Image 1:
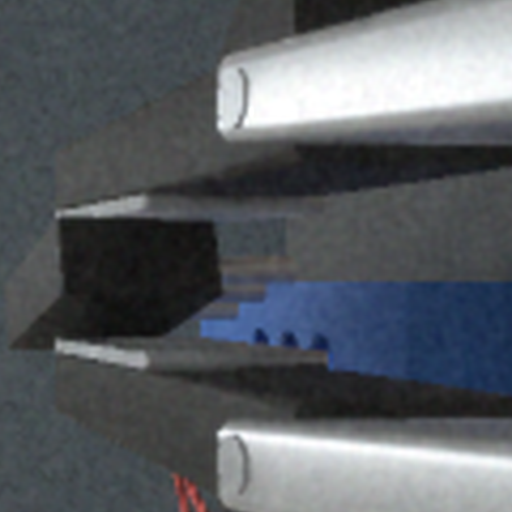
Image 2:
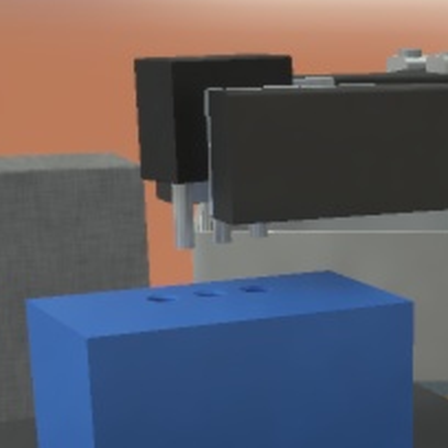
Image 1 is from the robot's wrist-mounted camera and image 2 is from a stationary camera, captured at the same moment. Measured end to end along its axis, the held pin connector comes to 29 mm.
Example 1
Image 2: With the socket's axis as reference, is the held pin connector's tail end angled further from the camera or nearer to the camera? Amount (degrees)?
Further, 1 deg
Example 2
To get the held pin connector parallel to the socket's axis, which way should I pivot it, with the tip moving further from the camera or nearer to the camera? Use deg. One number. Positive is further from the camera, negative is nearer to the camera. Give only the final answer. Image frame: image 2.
+1
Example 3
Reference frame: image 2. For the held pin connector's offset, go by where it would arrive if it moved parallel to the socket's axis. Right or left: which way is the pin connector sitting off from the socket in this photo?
right
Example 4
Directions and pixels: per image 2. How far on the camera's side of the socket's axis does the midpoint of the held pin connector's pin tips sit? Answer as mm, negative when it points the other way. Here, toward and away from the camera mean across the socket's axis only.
-9.4
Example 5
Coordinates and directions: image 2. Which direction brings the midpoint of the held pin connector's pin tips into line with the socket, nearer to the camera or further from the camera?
Nearer
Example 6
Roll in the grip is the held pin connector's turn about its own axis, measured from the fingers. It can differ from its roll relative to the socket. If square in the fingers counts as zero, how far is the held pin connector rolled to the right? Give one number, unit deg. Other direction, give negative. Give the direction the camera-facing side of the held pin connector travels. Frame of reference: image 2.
+18
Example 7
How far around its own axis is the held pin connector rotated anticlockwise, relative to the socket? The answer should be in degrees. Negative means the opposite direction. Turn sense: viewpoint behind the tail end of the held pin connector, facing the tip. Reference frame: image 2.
+18
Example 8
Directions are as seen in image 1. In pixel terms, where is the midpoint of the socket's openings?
(288, 350)
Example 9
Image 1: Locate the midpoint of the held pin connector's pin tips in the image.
(260, 290)
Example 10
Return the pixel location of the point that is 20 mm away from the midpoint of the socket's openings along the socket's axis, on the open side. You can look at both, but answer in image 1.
(139, 351)
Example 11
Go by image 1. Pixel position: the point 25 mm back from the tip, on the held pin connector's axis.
(64, 288)
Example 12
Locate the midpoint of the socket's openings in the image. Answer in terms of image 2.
(210, 293)
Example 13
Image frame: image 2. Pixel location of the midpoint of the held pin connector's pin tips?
(223, 241)
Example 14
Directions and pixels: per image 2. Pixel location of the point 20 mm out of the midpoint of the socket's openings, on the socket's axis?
(204, 166)
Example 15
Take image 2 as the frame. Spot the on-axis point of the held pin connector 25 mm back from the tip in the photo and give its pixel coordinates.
(216, 83)
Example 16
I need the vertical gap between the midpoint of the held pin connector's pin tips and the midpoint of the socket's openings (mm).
6.6 mm
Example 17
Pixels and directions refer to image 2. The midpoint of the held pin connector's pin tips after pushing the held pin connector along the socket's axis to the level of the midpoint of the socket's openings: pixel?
(224, 281)
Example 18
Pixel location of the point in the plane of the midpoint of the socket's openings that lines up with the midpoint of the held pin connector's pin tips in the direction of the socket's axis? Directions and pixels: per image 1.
(311, 290)
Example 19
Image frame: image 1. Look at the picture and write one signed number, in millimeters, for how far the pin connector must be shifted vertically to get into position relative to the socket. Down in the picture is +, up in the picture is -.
+7.6 mm
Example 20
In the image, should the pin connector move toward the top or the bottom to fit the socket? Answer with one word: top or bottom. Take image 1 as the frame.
bottom
